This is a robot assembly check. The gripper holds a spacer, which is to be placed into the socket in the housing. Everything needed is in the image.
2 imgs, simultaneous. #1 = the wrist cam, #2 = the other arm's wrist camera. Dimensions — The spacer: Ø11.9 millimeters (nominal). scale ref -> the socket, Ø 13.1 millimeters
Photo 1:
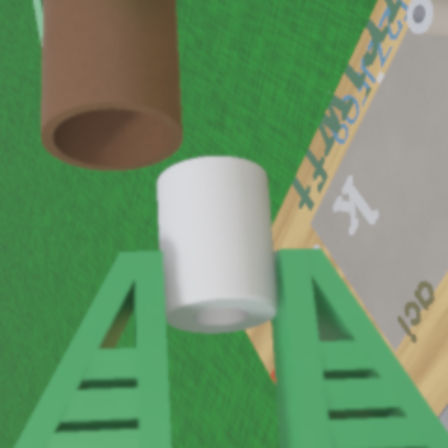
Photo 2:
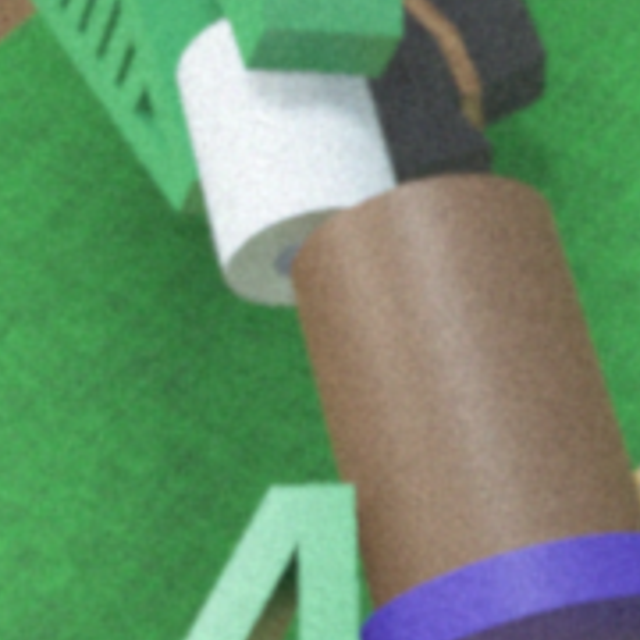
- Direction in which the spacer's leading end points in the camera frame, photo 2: [0.26, 0.90, -0.35]
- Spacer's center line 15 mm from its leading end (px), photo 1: (220, 314)
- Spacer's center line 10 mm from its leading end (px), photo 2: (283, 126)
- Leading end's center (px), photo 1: (212, 182)
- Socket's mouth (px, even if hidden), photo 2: (422, 251)
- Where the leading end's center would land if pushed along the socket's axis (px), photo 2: (339, 342)
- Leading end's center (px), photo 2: (317, 257)

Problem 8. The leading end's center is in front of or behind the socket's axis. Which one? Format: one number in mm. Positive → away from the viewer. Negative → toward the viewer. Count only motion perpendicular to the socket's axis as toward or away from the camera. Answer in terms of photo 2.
+9

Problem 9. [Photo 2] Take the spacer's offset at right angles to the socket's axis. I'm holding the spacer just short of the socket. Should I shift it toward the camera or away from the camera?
I should shift it toward the camera.
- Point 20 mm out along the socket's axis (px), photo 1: (115, 310)
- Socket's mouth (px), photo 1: (112, 139)

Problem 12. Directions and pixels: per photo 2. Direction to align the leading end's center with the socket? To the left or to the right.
Right

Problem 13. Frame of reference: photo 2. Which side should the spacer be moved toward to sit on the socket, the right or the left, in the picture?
right
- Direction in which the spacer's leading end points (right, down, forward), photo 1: [-0.07, -0.92, 0.38]
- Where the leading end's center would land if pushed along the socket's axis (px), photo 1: (209, 132)
